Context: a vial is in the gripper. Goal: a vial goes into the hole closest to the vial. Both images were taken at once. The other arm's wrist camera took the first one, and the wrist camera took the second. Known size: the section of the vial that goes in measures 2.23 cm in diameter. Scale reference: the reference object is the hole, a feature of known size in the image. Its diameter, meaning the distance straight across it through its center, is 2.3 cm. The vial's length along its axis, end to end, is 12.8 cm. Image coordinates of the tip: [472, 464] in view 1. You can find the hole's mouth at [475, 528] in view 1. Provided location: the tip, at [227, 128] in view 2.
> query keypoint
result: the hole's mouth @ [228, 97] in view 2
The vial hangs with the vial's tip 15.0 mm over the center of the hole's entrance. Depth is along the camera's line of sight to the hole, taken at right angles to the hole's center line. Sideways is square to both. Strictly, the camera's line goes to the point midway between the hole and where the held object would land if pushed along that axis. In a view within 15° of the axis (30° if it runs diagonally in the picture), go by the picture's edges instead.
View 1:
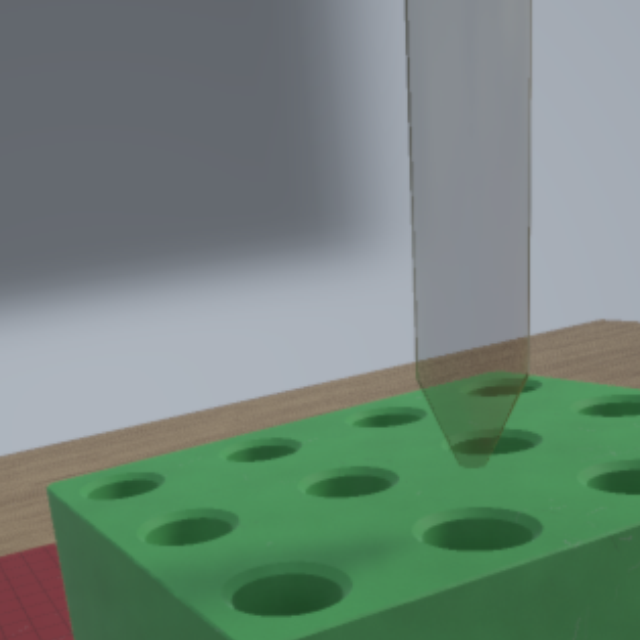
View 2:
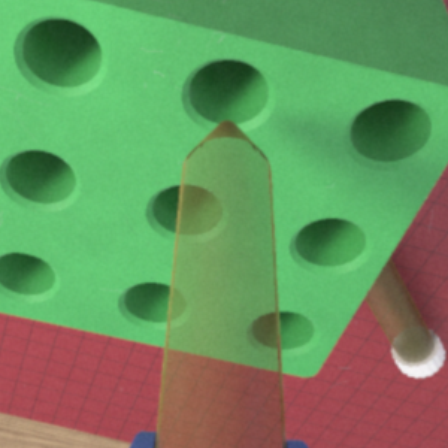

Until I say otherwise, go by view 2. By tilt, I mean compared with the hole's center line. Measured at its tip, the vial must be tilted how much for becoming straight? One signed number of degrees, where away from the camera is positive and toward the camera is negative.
-4°

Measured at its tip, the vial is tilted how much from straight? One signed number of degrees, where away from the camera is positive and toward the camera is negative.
+4°

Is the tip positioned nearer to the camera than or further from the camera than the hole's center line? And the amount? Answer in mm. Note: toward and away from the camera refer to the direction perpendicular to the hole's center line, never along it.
Nearer, 0.3 mm
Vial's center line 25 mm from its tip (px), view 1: [471, 352]
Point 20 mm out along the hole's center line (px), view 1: [469, 442]
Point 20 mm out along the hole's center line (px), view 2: [227, 141]
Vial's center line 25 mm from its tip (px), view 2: [226, 186]
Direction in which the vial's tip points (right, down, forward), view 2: [0.09, -0.58, 0.81]
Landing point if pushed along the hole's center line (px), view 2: [228, 96]
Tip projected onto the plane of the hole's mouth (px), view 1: [476, 528]
